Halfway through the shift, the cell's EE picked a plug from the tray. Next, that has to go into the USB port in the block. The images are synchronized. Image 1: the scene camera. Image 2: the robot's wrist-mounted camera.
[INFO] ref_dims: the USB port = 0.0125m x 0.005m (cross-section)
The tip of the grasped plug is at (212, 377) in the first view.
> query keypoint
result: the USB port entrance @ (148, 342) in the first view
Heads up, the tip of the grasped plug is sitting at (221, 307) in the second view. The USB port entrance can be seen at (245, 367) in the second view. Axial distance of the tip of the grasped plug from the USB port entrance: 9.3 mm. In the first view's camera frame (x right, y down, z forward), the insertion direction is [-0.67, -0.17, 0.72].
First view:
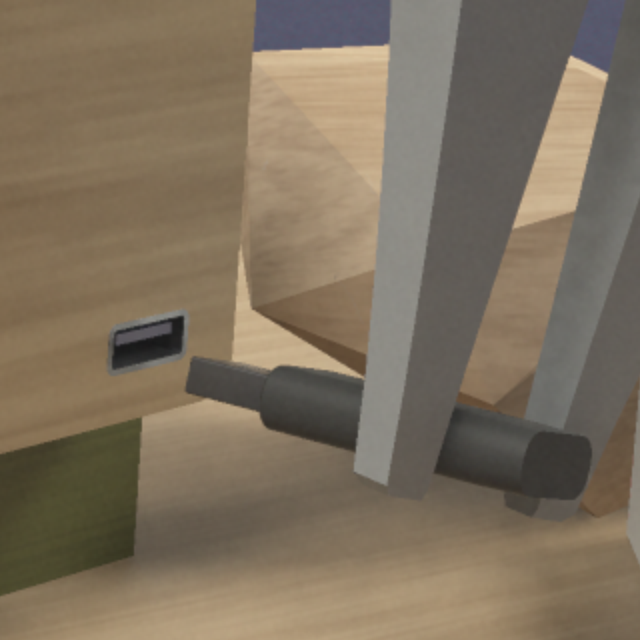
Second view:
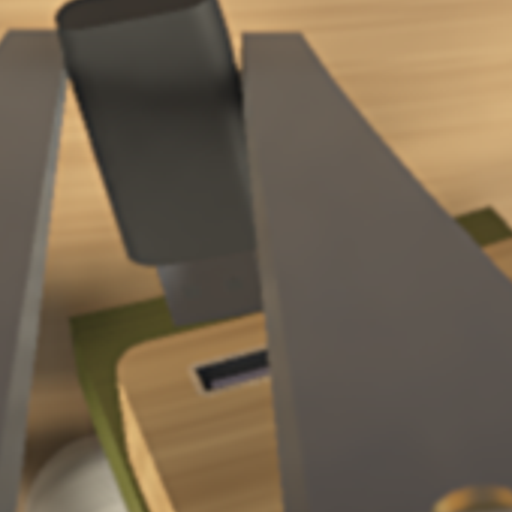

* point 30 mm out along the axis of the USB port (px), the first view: (333, 407)
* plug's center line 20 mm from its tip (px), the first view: (354, 413)
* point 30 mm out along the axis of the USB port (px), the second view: (234, 182)
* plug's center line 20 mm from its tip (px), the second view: (187, 189)
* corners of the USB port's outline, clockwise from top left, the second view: (192, 367), (284, 343), (298, 367), (204, 392)
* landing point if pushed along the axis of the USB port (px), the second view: (225, 360)
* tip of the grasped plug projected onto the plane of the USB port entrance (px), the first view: (157, 357)
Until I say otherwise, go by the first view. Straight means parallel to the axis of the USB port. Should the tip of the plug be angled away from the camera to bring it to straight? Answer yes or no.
yes
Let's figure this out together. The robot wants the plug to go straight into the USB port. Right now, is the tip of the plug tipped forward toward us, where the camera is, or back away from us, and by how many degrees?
Forward toward us, 8 degrees.
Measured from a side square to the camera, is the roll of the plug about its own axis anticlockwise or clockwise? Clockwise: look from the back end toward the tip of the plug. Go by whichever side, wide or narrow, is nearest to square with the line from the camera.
anticlockwise
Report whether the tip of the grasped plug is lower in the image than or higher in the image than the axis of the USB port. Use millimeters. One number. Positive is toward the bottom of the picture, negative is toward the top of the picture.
1.4
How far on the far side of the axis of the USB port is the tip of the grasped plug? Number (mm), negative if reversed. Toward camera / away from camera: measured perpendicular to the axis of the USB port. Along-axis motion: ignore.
2.6
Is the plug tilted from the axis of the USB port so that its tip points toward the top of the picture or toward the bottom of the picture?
down
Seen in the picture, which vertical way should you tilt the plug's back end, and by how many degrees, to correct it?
Down, 4°
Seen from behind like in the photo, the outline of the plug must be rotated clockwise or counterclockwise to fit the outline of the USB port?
counterclockwise
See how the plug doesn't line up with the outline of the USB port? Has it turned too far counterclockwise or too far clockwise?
clockwise
